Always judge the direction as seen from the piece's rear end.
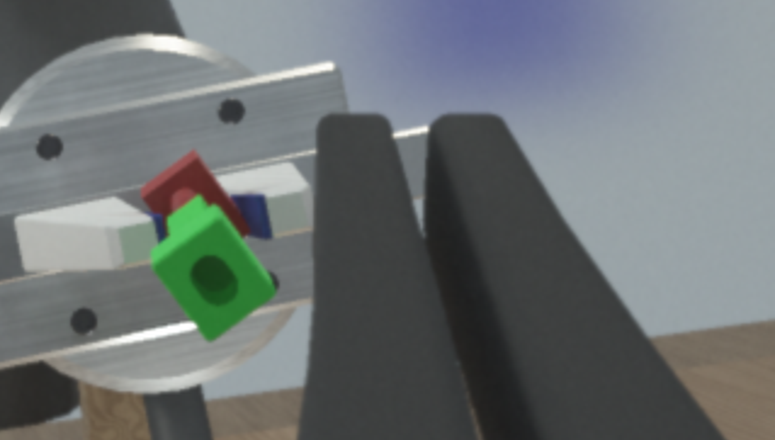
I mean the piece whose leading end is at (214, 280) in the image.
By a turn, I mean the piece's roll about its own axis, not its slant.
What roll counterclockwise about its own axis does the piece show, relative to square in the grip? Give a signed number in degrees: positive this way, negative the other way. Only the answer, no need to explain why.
-26
